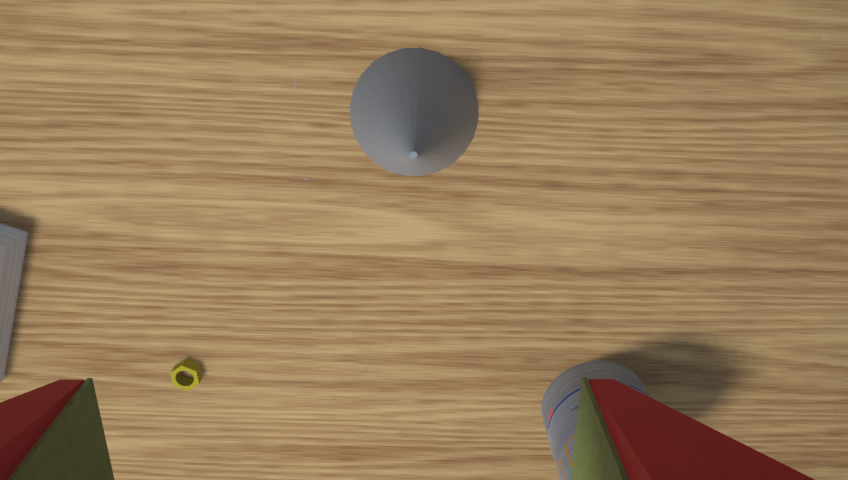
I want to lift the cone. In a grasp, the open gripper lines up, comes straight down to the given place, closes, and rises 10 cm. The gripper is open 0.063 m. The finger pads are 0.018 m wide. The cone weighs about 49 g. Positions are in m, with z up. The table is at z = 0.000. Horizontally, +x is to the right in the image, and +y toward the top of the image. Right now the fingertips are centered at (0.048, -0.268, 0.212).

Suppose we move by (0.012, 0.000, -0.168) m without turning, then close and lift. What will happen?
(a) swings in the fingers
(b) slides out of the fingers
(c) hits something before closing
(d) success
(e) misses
d

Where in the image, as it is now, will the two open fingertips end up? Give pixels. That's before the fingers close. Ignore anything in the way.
(334, 132) and (506, 133)

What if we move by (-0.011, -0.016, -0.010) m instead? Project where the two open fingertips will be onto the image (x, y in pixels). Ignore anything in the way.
(83, 477) and (485, 475)

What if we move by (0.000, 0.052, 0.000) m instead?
(12, 22) and (618, 25)

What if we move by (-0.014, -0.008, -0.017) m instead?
(73, 404) and (464, 403)
